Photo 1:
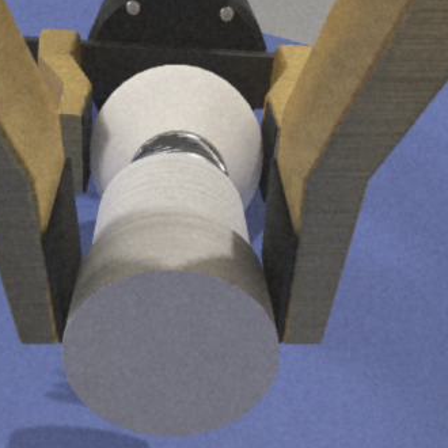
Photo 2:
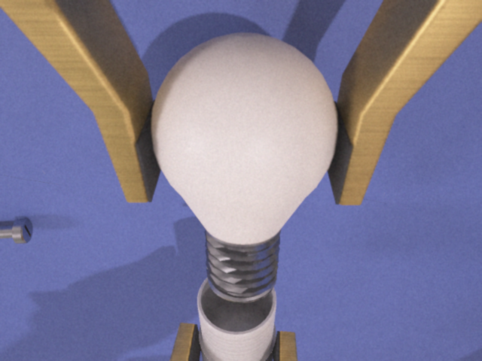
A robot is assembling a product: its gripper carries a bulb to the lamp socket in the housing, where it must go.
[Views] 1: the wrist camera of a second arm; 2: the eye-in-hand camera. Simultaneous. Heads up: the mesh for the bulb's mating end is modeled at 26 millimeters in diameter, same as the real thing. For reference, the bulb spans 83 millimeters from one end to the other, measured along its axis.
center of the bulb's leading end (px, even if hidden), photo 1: [179, 209]
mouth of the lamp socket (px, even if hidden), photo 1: [171, 220]
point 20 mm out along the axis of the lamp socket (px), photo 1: [171, 179]
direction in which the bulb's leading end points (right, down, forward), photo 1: [0.01, 0.40, -0.92]
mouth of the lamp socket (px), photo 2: [236, 297]
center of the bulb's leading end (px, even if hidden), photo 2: [241, 277]
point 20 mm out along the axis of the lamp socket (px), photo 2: [236, 265]
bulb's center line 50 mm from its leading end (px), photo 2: [243, 153]
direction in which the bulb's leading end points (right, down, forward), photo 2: [-0.01, 0.87, 0.48]
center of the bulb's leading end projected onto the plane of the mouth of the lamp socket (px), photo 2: [241, 292]
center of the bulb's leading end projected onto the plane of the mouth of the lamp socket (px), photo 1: [179, 230]
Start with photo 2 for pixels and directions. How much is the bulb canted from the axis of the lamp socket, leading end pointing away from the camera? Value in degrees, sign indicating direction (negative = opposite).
-12
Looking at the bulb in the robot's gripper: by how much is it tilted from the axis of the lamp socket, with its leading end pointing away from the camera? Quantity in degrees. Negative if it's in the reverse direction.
-12
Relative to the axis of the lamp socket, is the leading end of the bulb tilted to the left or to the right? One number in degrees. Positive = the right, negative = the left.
-1
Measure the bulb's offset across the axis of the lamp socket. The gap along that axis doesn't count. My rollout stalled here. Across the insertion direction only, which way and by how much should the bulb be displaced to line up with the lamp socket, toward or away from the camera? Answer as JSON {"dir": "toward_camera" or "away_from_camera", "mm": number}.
{"dir": "toward_camera", "mm": 2}
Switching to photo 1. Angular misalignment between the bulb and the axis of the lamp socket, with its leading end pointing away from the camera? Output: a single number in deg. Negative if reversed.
-12
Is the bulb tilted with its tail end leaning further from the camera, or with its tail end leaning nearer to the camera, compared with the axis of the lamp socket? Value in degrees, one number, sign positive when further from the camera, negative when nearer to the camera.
+12
